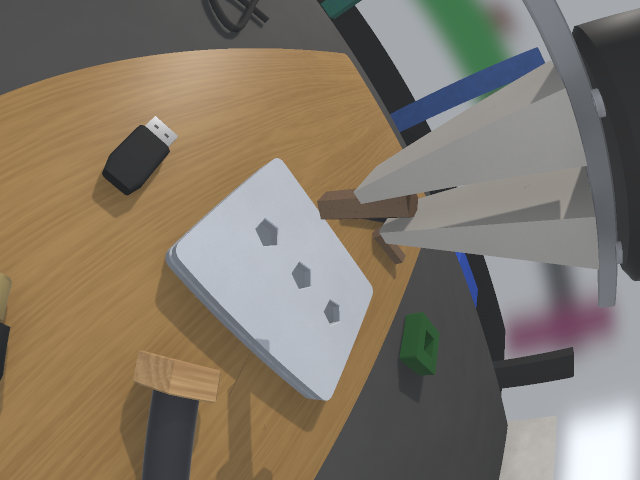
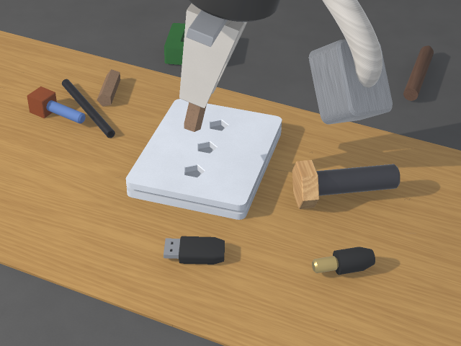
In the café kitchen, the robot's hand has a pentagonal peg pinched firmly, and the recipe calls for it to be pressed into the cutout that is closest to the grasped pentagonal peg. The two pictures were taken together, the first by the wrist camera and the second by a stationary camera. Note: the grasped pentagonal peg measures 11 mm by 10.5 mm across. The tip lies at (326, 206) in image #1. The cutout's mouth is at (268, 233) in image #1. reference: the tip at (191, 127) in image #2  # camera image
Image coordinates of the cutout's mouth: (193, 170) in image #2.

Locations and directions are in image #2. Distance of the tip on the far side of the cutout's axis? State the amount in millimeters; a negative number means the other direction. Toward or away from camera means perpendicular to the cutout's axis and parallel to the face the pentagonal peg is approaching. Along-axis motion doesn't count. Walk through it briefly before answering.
Image #2: tip at (191, 127), cutout at (193, 170)
Image #1: tip at (326, 206), cutout at (268, 233)
Let g be the gap along the axis, d the offset away from image #2's camera, and s the offset to the right in image #2
s ≈ -1.1 mm
In image #2 it looks 26.6 mm out along the axis: 0.78 g + 0.62 d = 26.6
In image #1 it looks -0.2 mm across the axis (down is positive): 0.78 d + 0.62 s = -0.2
Solving: g = 33.6 mm, d = 0.6 mm
=> 0.6
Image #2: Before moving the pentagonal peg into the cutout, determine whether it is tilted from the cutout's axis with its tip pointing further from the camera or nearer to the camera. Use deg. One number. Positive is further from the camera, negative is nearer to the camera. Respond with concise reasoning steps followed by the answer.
If it were straight, the pentagonal peg would be seen about 54° from end-on
It's seen about 65° from end-on
Its tail end leans 65 - 54 = 11° further from the camera, so its tip points nearer to the camera
=> -11
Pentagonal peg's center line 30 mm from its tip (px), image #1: (400, 202)
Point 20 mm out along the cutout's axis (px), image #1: (299, 219)
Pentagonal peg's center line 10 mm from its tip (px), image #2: (194, 113)
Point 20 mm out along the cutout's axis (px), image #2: (193, 145)
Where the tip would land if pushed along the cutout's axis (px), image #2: (192, 170)
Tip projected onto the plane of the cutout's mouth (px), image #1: (269, 232)
